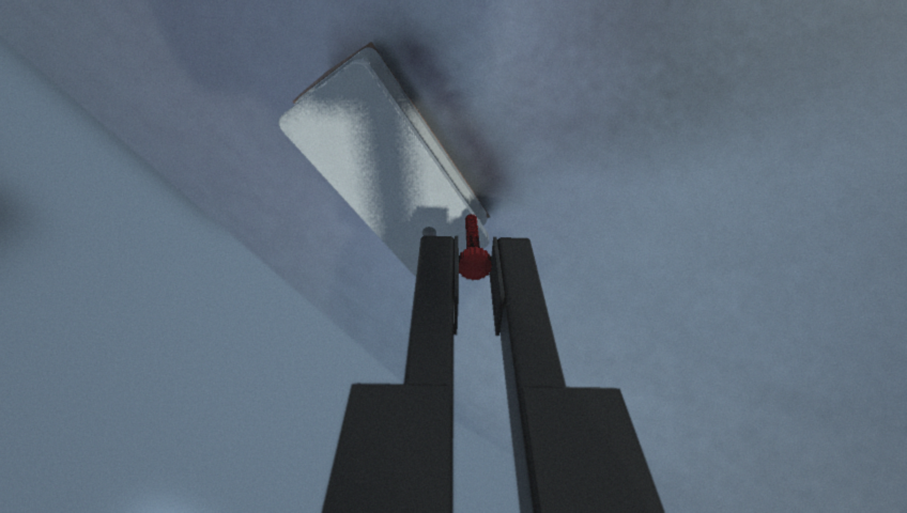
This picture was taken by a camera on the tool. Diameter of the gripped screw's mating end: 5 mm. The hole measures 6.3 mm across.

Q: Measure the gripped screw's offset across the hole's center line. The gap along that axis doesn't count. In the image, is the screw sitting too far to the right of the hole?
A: Yes

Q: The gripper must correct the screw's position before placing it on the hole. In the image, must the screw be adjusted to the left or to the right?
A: To the left

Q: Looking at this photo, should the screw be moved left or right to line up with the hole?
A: It should be moved left.

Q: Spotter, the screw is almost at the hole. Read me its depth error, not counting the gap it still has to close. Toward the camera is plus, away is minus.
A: +13.2 mm

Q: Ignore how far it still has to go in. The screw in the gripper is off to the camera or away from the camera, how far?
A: To the camera, 13.2 mm.
